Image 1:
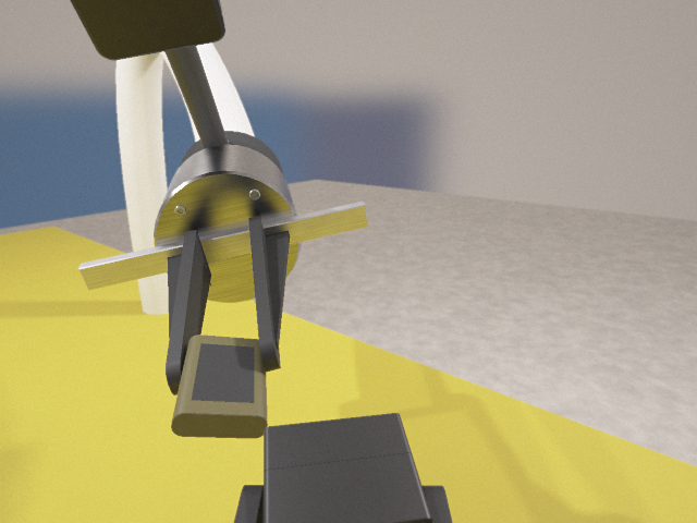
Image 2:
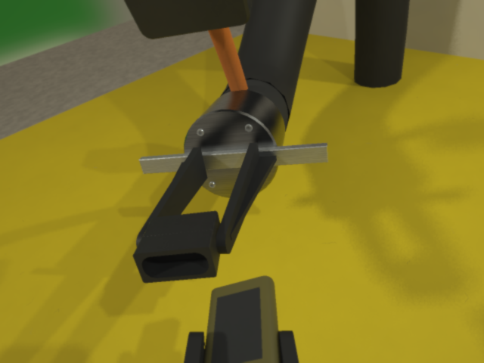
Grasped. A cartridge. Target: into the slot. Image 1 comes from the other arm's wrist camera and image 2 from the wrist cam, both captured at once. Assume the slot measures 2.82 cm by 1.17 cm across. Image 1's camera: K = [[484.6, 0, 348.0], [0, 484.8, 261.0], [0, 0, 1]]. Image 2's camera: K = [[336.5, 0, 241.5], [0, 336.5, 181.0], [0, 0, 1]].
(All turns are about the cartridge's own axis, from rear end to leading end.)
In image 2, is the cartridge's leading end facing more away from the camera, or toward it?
away

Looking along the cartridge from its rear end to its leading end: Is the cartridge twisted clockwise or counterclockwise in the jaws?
counterclockwise

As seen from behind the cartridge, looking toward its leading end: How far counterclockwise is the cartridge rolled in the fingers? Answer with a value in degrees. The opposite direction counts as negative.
21

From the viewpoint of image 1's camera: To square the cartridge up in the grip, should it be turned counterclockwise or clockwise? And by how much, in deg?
counterclockwise, 21 degrees
